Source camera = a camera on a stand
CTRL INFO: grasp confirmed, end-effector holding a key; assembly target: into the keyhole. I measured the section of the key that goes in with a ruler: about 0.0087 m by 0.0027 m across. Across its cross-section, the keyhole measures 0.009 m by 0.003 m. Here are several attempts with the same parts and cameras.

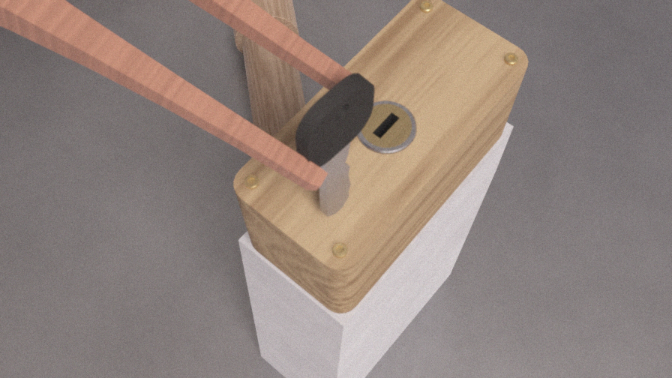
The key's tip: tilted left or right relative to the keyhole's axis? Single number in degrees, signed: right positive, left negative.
-0.9

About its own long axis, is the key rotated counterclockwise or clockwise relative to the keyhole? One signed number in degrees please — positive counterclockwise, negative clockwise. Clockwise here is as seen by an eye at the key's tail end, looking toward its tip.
-4.2

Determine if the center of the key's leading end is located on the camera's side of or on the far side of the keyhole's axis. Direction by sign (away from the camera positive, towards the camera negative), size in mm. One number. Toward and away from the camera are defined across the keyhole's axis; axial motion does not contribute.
-26.6
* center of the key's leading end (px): [335, 207]
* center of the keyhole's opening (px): [386, 125]
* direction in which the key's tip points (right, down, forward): [0.00, 0.44, 0.90]

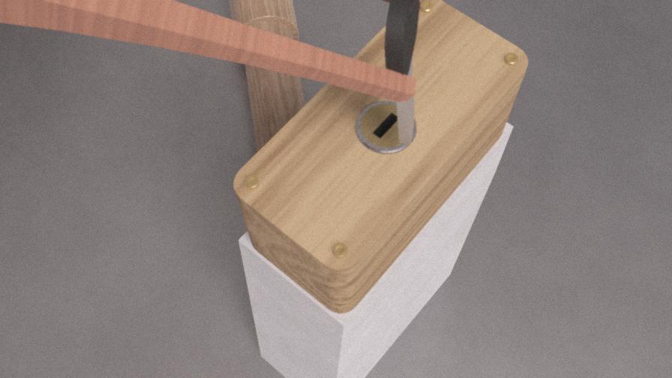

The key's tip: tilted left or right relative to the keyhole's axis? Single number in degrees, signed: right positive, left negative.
5.6

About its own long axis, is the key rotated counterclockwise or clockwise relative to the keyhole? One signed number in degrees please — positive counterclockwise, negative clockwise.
27.5

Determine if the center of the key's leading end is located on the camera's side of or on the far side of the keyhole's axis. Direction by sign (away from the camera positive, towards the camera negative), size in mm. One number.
-8.5
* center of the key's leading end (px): [407, 135]
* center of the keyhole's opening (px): [386, 125]
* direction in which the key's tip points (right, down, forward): [0.11, 0.46, 0.88]
